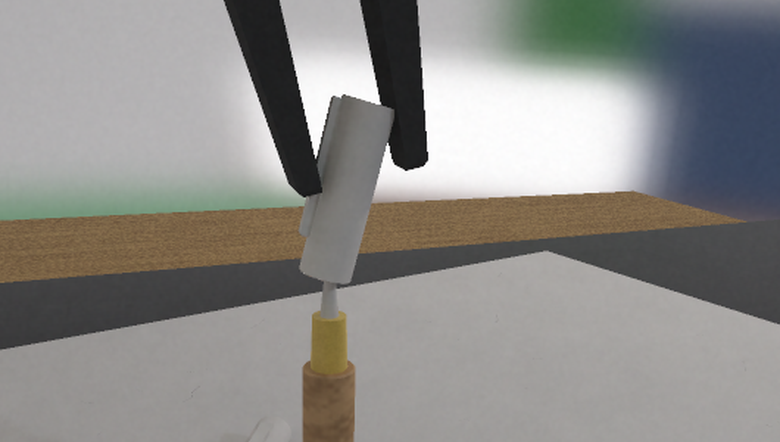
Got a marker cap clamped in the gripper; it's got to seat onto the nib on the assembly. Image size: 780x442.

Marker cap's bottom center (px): (324, 275)
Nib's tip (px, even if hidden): (329, 280)
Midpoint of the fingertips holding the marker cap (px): (359, 178)
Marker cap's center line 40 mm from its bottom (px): (363, 126)
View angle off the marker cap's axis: 77 deg
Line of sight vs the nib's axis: 72 deg
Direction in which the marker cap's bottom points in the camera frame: [-0.28, 0.93, 0.24]
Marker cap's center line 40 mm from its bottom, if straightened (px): (325, 120)
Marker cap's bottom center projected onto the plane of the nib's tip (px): (324, 283)

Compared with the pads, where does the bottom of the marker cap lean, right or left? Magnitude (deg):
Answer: Left, 28 deg

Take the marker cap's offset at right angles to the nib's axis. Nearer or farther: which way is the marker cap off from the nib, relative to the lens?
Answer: Nearer

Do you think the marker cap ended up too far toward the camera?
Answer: Yes

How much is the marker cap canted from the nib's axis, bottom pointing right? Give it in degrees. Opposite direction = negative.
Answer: -14
